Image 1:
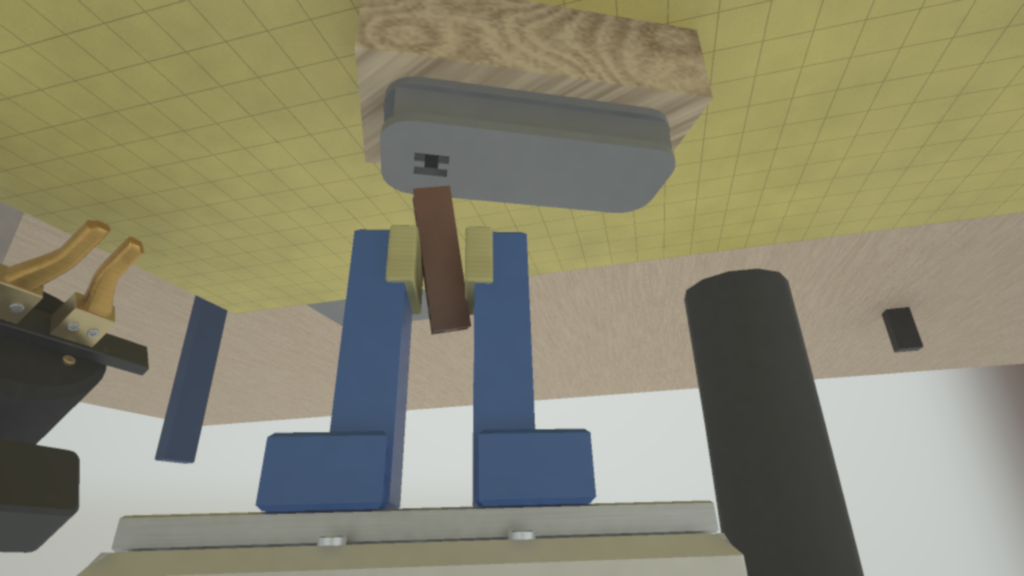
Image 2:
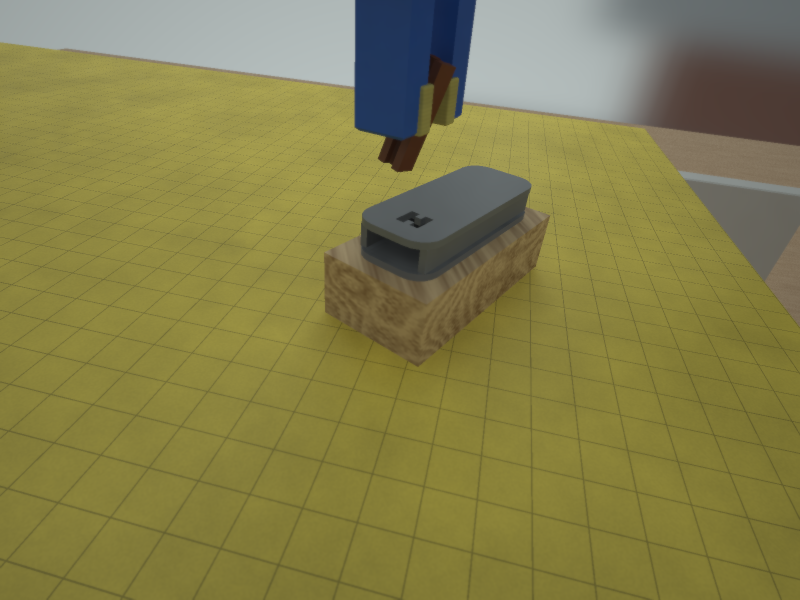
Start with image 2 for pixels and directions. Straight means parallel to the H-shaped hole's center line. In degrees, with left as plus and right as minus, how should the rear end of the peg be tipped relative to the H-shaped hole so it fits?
+17°
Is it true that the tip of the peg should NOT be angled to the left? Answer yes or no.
yes
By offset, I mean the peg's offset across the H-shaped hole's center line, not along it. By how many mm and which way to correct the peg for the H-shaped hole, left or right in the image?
9.0 mm right
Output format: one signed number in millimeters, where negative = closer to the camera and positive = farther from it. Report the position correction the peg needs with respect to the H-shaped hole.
-6.5
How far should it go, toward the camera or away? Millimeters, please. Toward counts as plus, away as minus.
+6.5 mm
